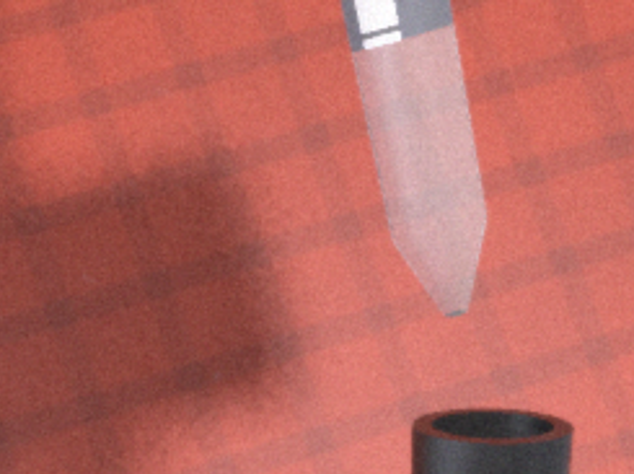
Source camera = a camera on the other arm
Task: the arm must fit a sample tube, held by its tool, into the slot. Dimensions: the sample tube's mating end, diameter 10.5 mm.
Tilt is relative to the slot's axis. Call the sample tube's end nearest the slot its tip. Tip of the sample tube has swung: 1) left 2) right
2
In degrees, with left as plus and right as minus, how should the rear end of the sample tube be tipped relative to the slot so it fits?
-13°
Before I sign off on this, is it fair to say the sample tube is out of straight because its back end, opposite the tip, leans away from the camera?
No
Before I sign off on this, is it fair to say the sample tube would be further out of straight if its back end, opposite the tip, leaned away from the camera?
No
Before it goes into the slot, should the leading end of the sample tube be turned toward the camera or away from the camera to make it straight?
toward
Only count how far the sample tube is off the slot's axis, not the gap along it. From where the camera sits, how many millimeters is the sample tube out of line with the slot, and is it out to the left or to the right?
4.6 mm, to the left
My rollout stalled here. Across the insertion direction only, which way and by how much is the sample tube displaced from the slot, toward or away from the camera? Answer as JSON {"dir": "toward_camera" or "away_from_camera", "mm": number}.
{"dir": "away_from_camera", "mm": 9.1}
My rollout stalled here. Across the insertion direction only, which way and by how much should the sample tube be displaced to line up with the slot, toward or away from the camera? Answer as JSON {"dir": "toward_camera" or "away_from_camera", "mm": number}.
{"dir": "toward_camera", "mm": 9.1}
